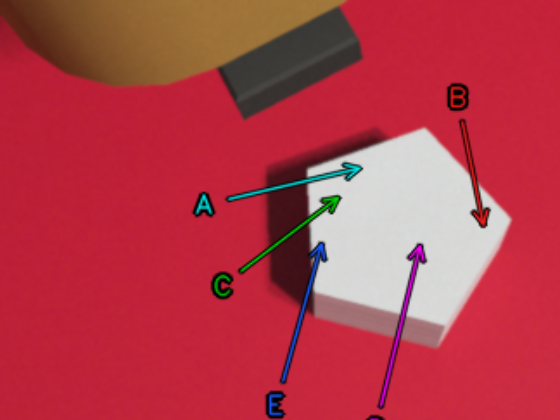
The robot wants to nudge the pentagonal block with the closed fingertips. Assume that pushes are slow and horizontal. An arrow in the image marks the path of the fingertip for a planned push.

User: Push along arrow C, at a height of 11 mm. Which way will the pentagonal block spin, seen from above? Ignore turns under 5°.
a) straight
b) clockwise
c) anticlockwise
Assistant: b
